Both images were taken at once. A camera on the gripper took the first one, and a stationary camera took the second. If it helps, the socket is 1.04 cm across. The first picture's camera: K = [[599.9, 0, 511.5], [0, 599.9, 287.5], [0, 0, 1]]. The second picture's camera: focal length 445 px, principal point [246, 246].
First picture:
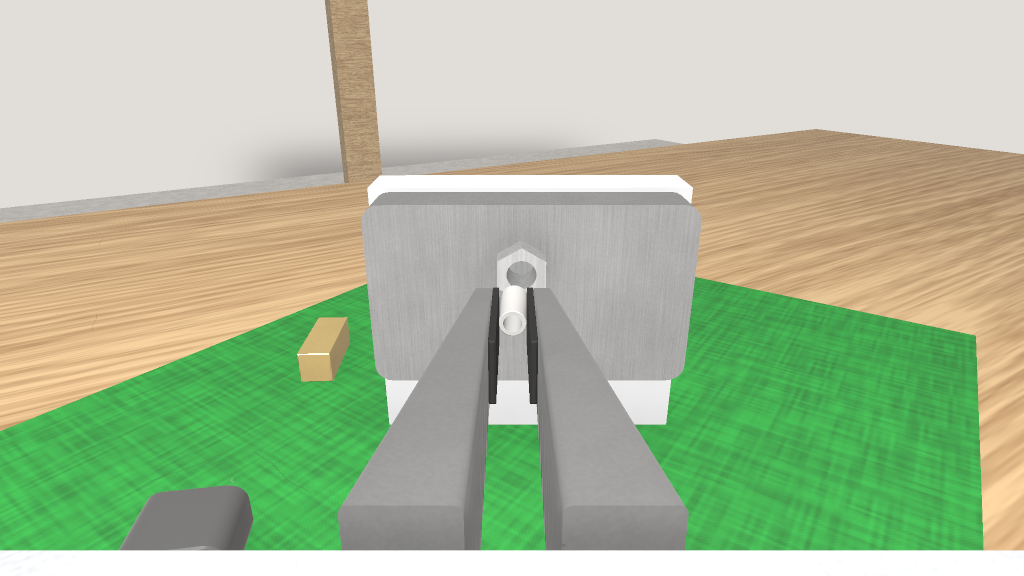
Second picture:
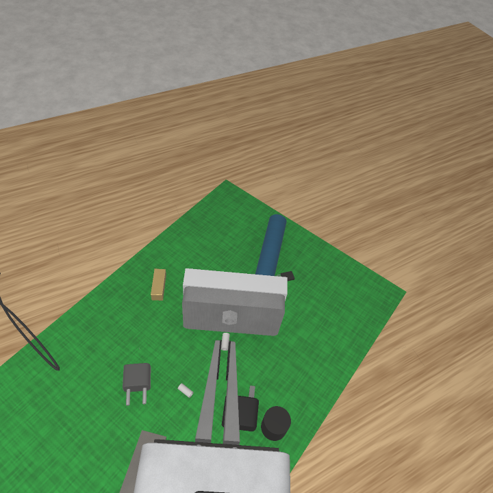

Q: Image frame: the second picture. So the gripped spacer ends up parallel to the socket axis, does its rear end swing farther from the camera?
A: No

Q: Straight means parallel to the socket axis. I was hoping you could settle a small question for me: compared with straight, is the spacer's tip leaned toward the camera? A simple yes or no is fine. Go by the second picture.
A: Yes

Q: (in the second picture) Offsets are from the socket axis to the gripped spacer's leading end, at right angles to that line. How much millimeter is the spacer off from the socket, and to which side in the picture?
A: 2 mm to the left

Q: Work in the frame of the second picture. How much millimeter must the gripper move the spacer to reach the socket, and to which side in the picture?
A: 2 mm to the right

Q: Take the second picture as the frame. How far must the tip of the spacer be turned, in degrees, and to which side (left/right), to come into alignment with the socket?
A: 1.9 degrees, left

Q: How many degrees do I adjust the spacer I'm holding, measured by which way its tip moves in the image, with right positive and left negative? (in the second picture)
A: -1.9°

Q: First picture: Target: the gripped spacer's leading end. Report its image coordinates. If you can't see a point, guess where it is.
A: [514, 297]

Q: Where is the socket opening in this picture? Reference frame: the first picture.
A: [521, 275]

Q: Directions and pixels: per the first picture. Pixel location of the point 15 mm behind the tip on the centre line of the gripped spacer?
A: [513, 318]

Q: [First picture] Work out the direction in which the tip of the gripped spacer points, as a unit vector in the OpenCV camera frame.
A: [0.03, -0.41, 0.91]

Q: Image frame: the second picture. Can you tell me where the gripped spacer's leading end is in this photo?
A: [226, 334]

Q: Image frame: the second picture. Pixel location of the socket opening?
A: [229, 321]

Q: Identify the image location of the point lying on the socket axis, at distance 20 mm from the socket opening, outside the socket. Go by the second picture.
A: [228, 336]

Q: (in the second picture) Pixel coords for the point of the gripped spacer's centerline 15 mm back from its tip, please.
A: [224, 346]

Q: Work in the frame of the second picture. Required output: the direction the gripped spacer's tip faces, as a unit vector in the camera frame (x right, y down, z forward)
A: [0.08, -0.81, 0.57]

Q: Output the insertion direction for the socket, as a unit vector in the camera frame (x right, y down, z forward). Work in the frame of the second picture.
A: [0.05, -0.80, 0.60]

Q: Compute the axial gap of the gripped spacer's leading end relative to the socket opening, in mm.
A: 16 mm

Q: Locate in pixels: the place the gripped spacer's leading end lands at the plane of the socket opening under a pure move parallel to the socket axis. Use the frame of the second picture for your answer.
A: [227, 321]

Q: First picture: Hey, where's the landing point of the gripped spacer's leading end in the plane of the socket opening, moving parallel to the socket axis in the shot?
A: [514, 278]
